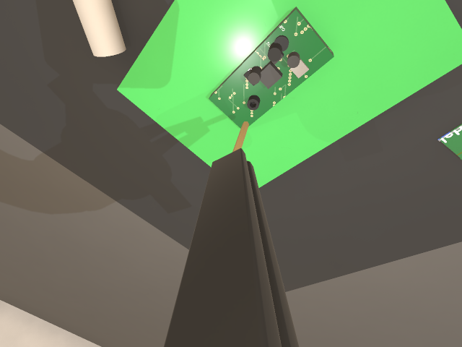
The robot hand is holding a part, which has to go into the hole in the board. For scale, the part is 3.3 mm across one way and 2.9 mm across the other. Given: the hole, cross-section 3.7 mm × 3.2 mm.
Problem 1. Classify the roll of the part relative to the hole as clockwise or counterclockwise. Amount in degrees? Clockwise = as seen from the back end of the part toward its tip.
Can't tell exactly from this view: probably between 34° clockwise and 6° counterclockwise. A closer look or another angle would help.
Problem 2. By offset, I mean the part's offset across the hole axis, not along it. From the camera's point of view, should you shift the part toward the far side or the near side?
The near side
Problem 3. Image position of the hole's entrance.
(252, 104)
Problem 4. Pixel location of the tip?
(245, 123)
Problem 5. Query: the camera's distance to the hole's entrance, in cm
14.8 cm
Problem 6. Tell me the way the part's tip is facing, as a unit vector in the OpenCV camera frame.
[0.20, -0.61, 0.76]
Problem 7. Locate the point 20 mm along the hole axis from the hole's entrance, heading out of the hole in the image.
(246, 124)
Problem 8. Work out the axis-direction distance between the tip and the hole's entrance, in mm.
11
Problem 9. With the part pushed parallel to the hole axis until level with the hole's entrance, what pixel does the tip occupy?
(249, 113)
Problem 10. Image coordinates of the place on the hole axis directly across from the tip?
(249, 115)
